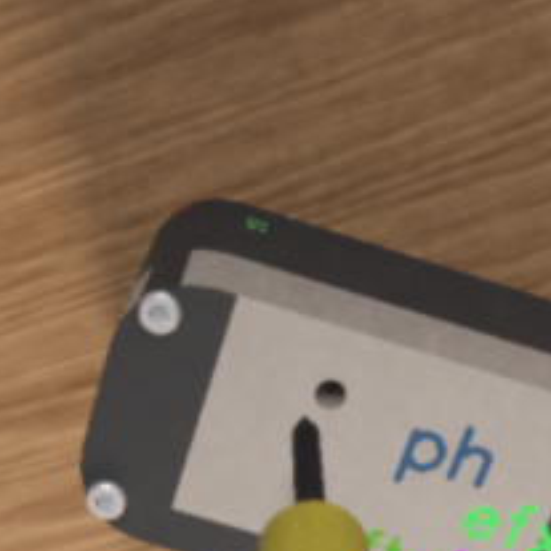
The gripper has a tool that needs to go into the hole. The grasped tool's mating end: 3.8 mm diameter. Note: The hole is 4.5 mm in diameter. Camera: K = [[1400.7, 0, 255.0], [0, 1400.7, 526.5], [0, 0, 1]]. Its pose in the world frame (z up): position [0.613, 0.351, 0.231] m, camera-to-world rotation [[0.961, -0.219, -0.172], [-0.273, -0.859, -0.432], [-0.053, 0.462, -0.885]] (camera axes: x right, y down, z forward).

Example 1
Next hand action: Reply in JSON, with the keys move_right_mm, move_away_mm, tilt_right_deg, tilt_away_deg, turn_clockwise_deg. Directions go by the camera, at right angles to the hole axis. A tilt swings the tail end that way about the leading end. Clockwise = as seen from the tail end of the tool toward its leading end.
{"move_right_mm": 3.5, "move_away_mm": -0.3, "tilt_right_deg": -3, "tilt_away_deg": 0, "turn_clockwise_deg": 0}
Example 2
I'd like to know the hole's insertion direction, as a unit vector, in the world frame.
[0.00, 0.00, -1.00]
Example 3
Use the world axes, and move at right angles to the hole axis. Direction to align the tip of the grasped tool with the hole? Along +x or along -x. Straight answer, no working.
+x
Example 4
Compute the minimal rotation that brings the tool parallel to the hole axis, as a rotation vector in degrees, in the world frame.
[-1, -3, 0]
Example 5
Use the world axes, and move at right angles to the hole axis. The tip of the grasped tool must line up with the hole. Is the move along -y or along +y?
-y
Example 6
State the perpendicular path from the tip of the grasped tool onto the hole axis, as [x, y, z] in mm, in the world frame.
[3.4, -0.7, 0.0]
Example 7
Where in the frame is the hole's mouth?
(330, 394)
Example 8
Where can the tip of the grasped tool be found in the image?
(304, 417)
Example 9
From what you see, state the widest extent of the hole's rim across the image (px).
32 px
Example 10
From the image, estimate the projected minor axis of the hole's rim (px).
29 px
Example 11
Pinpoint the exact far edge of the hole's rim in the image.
(329, 409)
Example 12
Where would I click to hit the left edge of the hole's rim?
(314, 394)
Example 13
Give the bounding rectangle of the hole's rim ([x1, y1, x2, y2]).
[314, 379, 346, 409]
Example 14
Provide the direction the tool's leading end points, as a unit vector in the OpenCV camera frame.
[0.01, -0.46, 0.89]
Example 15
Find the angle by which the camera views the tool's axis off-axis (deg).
23°
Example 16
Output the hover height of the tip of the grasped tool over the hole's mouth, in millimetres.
7.7 mm
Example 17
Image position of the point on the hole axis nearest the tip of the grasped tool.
(330, 416)
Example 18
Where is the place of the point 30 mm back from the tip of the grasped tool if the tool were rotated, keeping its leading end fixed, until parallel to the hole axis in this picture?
(298, 517)
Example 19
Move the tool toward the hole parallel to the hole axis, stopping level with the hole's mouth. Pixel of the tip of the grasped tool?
(305, 395)
